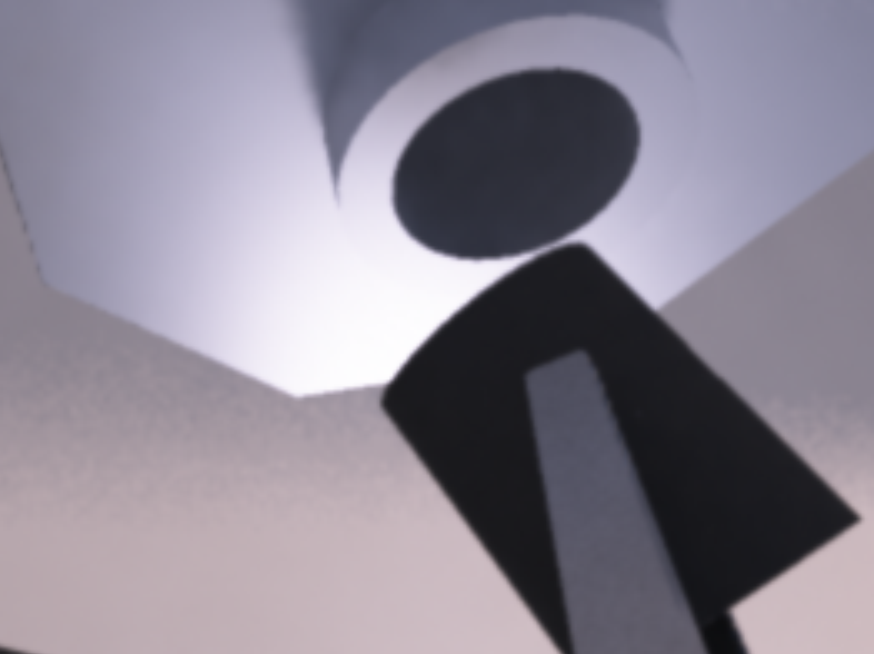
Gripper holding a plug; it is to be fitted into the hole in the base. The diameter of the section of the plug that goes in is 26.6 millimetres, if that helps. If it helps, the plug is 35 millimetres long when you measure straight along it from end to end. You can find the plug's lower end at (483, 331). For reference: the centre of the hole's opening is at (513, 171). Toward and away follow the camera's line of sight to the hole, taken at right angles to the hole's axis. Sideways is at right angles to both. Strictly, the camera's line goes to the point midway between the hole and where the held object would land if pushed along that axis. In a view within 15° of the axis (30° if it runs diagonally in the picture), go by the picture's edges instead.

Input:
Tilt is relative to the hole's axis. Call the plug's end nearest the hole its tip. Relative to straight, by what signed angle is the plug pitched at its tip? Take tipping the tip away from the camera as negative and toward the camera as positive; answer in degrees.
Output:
+26°
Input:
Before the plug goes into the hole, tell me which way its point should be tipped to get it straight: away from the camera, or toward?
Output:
Away
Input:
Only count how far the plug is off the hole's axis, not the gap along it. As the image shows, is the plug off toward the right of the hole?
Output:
No
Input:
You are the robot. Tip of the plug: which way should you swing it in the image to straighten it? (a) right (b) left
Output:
a
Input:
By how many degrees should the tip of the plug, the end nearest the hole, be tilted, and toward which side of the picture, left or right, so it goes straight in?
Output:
22° to the right
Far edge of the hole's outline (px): (534, 251)
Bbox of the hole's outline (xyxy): [391, 67, 639, 261]
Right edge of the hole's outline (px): (639, 125)
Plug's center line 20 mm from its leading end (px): (613, 483)
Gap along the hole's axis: 24.6 mm
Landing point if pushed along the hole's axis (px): (440, 173)
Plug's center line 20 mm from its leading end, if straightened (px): (526, 486)
